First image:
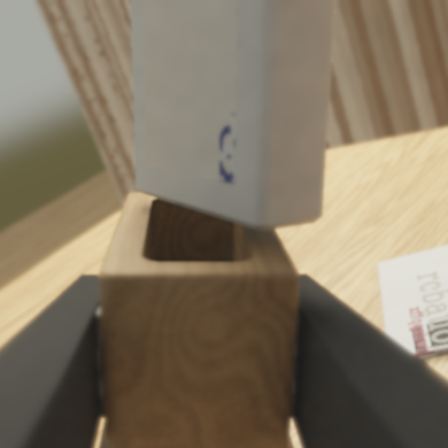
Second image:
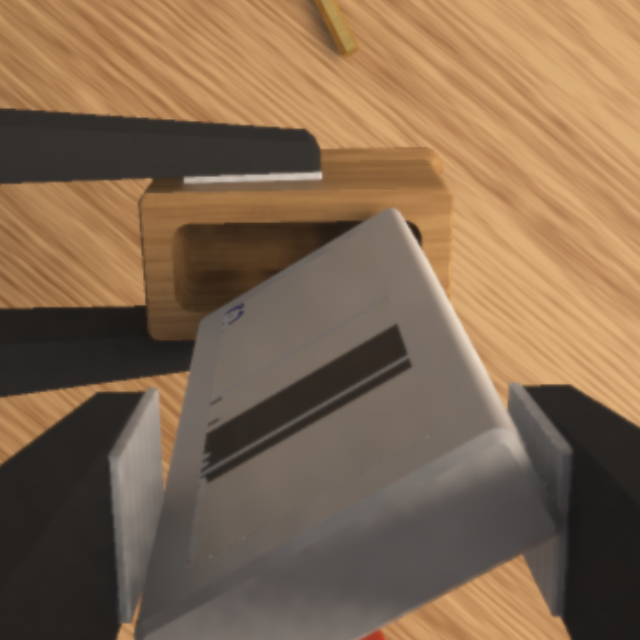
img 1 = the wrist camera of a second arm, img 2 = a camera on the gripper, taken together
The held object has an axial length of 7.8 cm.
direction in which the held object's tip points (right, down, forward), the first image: [0.01, 0.95, 0.30]
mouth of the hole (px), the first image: (194, 223)
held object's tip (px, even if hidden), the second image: (311, 292)
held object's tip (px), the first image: (218, 205)
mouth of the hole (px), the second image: (297, 266)

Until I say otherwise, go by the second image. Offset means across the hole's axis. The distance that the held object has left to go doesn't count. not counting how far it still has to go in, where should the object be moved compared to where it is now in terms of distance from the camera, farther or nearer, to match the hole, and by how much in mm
nearer, 3.3 mm

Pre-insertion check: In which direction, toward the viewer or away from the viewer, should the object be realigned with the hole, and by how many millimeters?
Toward the viewer, 3.3 mm
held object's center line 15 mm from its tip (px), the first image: (219, 95)

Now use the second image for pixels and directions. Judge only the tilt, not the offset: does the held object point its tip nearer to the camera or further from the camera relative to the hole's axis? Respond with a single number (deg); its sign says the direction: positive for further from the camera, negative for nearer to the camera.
0
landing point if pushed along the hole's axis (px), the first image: (217, 220)

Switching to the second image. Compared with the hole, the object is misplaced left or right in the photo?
Right

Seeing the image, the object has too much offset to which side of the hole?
The right
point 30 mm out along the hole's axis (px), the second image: (295, 334)

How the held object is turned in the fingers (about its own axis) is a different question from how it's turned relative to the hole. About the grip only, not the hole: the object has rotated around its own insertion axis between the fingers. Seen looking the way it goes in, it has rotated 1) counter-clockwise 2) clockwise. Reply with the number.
1

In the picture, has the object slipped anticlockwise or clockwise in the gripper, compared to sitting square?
anticlockwise

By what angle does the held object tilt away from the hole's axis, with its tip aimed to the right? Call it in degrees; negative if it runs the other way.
-1
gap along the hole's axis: 2.1 mm
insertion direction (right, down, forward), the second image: [0.00, -0.37, 0.93]
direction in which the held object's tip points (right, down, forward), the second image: [-0.03, -0.36, 0.93]
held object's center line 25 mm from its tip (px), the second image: (318, 351)

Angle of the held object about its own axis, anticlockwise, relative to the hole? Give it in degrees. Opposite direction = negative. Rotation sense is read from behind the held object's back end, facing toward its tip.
30

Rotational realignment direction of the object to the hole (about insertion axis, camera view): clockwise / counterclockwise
clockwise
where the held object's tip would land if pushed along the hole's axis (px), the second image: (311, 288)

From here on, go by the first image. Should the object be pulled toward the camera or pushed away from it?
pulled

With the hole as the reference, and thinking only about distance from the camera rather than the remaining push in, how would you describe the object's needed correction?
Closer to the camera

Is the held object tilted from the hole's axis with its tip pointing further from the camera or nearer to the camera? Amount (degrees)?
1 deg nearer
